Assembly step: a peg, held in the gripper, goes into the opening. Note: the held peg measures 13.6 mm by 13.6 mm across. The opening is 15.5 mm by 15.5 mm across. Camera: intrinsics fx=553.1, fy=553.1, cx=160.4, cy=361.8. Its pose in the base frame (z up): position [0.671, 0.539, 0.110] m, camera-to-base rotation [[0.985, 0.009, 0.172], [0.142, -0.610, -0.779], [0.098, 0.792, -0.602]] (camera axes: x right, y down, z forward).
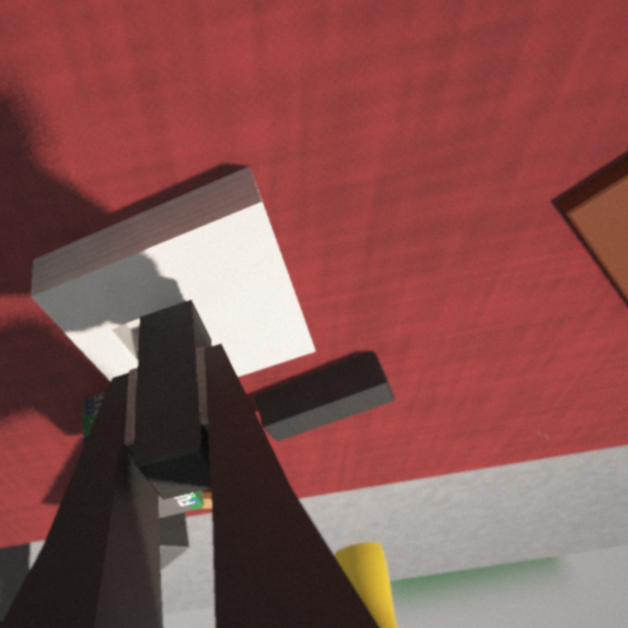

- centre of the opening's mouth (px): (149, 338)
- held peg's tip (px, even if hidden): (176, 325)
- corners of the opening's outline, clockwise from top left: (111, 331), (164, 311), (186, 344), (136, 361)
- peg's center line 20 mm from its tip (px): (177, 383)
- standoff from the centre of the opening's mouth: 0.007 m
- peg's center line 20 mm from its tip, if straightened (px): (186, 392)
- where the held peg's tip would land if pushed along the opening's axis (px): (173, 306)
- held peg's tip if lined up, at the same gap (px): (151, 357)
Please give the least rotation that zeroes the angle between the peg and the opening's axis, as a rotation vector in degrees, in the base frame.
[8, 7, 0]
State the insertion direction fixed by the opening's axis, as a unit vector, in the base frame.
[0.00, 0.00, -1.00]
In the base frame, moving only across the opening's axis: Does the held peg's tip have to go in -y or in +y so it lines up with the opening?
-y
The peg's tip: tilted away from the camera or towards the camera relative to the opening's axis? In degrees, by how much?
away, 10 degrees
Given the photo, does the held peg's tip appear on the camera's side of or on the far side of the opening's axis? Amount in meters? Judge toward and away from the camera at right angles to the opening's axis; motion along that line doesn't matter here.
camera's side, 0.011 m
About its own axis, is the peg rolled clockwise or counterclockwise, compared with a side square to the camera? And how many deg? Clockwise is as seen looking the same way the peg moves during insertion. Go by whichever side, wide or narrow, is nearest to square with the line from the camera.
counterclockwise, 21 degrees
